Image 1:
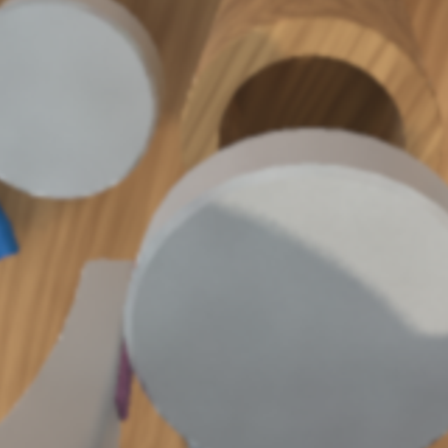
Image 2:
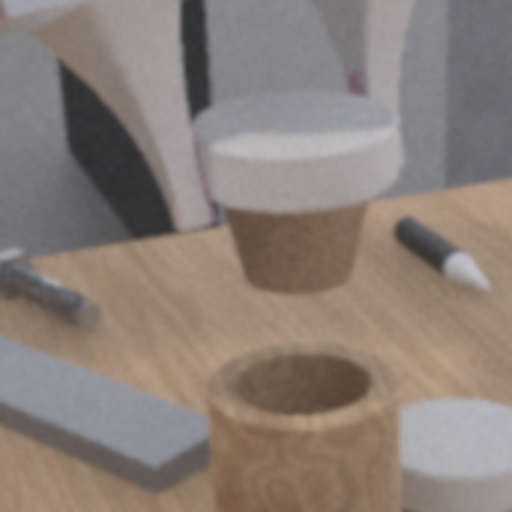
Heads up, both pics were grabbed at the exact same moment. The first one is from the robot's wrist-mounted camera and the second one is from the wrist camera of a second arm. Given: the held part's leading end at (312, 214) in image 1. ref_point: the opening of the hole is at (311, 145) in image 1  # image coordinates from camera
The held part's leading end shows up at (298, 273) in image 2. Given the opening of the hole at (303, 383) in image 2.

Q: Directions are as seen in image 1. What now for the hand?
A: It's lined up and straight, so slide it straight in.

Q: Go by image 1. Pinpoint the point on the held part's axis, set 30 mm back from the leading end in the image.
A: (311, 328)

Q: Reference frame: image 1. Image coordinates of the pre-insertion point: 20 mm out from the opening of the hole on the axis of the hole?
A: (311, 196)

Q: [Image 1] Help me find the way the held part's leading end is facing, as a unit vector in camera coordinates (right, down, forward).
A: [-0.03, -0.34, 0.94]

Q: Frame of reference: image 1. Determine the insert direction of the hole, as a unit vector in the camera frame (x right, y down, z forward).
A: [-0.03, -0.34, 0.94]

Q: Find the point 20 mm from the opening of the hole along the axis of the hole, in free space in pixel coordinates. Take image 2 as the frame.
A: (300, 299)

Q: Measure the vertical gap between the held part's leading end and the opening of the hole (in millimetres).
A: 26.0 mm

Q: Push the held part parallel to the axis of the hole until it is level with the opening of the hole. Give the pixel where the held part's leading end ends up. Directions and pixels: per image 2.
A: (302, 383)

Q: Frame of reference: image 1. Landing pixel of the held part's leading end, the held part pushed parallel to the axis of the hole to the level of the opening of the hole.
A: (312, 145)
